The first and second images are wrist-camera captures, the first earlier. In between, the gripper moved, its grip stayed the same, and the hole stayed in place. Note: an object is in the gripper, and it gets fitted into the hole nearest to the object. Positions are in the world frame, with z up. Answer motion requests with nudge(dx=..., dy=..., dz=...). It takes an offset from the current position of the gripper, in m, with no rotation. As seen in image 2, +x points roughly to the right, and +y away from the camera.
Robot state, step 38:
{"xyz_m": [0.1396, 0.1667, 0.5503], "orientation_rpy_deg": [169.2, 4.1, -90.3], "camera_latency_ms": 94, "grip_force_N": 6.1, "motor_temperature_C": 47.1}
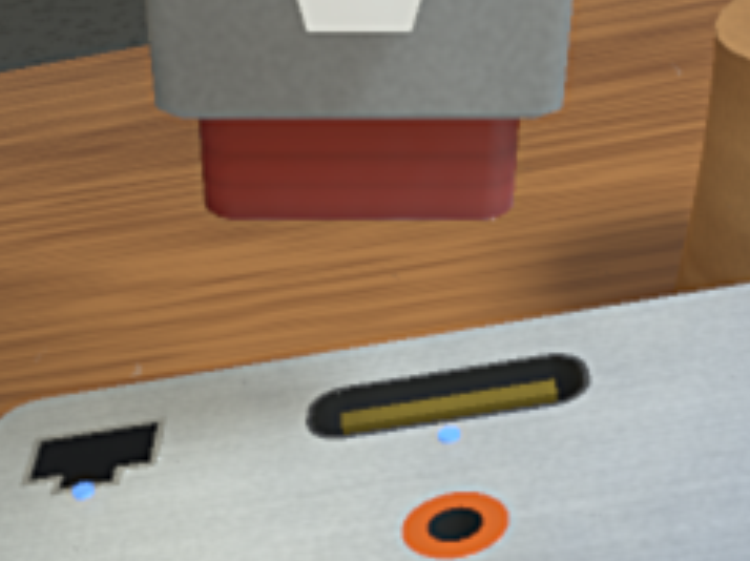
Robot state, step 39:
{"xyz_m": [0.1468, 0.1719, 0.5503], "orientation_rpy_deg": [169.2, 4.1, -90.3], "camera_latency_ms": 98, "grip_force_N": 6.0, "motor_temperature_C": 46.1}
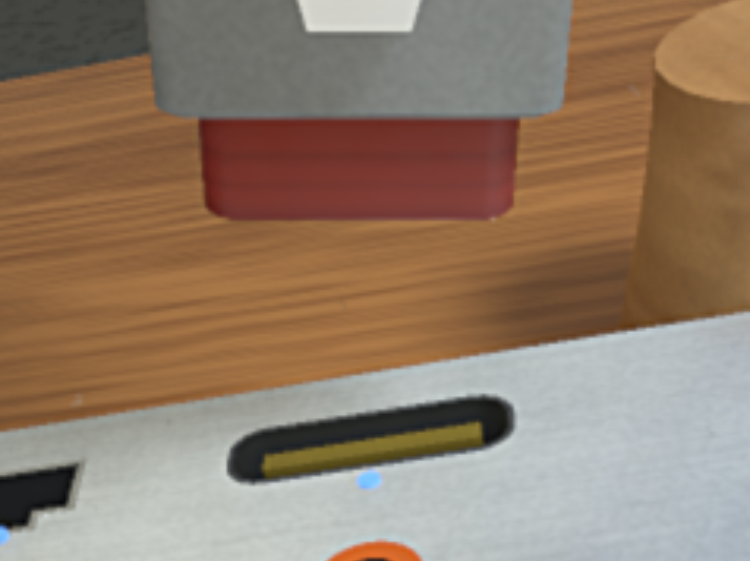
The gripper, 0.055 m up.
nudge(dx=0.0000, dy=0.0000, dz=0.0550)
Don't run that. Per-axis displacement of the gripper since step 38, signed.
[0.0072, 0.0052, 0.0000]
